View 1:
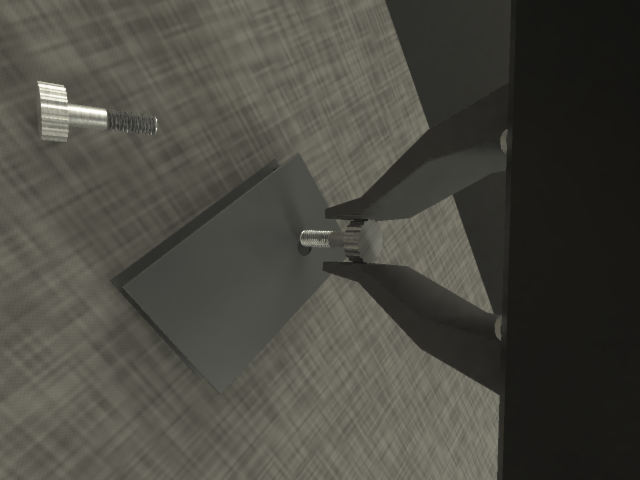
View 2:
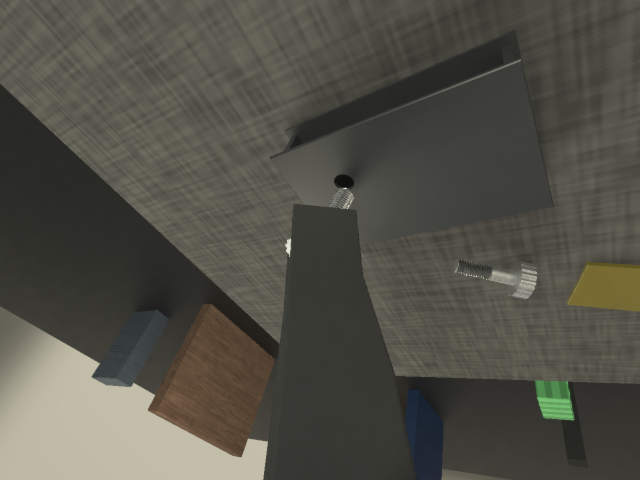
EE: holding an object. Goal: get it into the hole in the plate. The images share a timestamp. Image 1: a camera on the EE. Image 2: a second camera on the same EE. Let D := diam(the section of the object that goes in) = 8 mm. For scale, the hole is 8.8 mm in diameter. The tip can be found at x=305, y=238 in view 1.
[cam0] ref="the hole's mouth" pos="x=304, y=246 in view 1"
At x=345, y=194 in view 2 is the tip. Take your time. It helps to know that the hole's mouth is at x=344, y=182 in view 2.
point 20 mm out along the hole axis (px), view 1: x=331, y=248
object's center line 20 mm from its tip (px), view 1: x=337, y=239
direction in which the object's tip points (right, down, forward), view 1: [-0.76, -0.04, 0.65]
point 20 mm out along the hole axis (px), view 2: x=333, y=214
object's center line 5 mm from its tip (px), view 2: x=340, y=201
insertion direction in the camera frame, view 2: [0.25, -0.74, 0.63]
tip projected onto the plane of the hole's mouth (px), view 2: x=346, y=190
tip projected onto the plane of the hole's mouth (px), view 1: x=301, y=238
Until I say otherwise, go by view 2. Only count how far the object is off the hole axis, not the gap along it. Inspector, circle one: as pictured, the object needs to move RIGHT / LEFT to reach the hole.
Left
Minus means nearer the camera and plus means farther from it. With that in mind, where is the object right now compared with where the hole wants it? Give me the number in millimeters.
+4 mm
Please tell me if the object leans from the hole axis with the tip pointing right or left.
right
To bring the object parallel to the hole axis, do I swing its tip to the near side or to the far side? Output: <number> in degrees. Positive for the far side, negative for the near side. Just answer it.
-0.6
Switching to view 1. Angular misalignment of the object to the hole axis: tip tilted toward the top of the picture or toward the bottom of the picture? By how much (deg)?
1.0 degrees up
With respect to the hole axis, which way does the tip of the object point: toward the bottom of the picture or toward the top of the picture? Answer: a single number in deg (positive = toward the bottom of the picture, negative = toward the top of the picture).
-1.0
